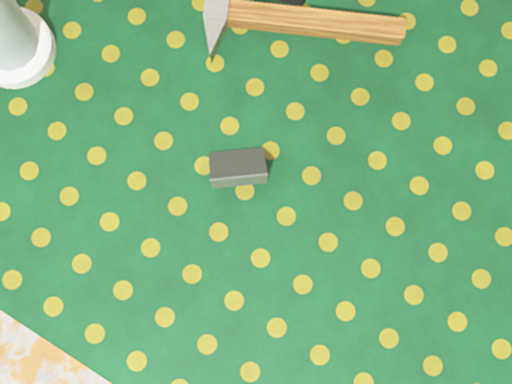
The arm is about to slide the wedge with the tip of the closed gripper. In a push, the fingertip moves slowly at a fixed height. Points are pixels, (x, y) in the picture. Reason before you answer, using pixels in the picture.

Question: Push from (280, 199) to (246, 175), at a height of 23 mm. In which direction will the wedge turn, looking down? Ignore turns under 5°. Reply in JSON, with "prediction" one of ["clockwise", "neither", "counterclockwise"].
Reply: Center of mass: (238, 170)
The line of the push goes through the center of mass.
The fingertip meets that side 48° from head-on, so it slides along it, and the force ends up right of the center of mass.
That turns it counterclockwise.
Answer: {"prediction": "counterclockwise"}
